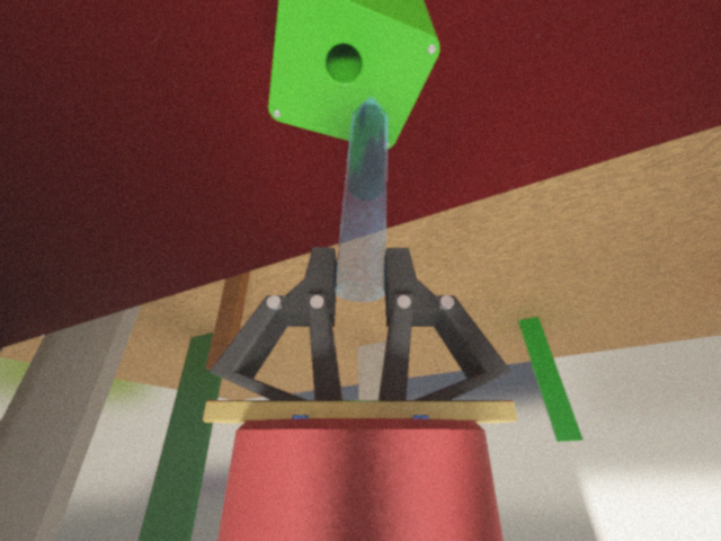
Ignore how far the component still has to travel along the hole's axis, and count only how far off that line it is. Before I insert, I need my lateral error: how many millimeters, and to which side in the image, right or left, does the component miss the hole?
14 mm, right
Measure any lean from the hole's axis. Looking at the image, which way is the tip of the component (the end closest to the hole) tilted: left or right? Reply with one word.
right
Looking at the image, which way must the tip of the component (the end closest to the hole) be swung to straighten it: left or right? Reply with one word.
left
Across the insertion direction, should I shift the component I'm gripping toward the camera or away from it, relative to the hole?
I should shift it toward the camera.
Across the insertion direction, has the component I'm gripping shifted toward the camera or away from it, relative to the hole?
It has shifted away from the camera.
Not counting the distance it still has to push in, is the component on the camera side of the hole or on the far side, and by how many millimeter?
On the far side, 13 mm.
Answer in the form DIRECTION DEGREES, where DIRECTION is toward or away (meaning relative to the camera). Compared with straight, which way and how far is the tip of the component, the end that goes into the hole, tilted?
toward 2.8
